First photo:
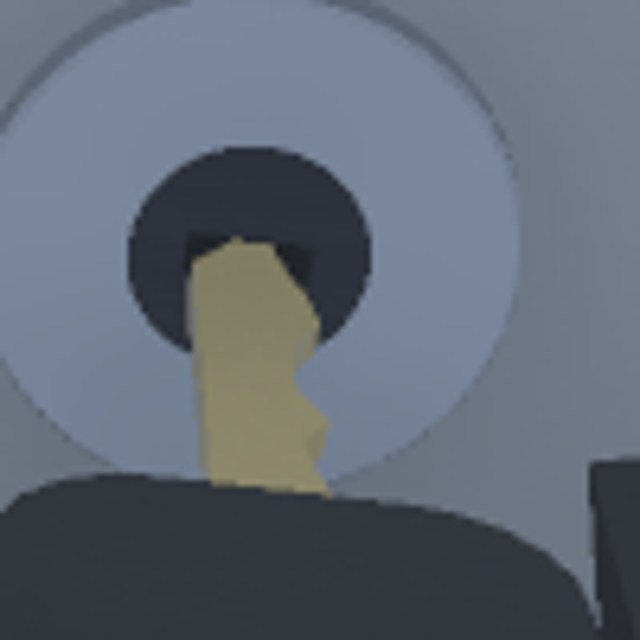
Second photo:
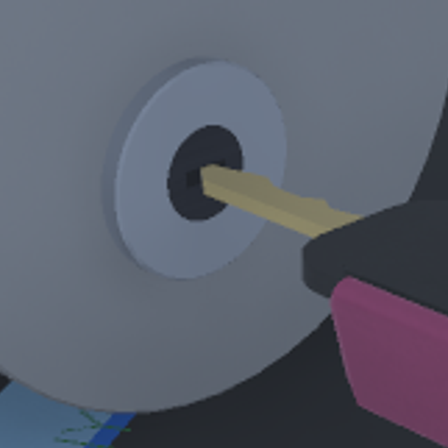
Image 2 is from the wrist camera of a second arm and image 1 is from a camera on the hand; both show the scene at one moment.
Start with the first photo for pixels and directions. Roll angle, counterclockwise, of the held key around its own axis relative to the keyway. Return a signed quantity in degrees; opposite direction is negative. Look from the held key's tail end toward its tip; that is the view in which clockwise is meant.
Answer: 0
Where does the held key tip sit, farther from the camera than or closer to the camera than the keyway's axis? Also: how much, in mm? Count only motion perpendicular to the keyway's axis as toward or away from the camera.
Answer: 0.0 mm
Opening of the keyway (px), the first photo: (249, 257)
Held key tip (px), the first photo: (249, 259)
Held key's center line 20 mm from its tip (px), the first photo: (271, 454)
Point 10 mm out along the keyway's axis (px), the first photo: (258, 350)
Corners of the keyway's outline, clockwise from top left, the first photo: (188, 230), (316, 246), (309, 284), (182, 269)
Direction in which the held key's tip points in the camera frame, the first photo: [-0.07, -0.42, 0.91]
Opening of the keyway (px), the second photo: (205, 173)
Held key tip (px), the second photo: (206, 173)
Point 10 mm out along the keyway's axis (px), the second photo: (261, 195)
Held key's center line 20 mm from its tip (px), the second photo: (321, 218)
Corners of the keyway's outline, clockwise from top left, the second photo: (185, 172), (225, 158), (225, 174), (186, 188)
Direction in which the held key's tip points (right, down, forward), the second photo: [-0.67, -0.31, 0.67]
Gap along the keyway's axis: 0.2 mm
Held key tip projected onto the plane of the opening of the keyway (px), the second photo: (205, 173)
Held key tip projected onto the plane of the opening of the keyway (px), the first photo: (249, 257)
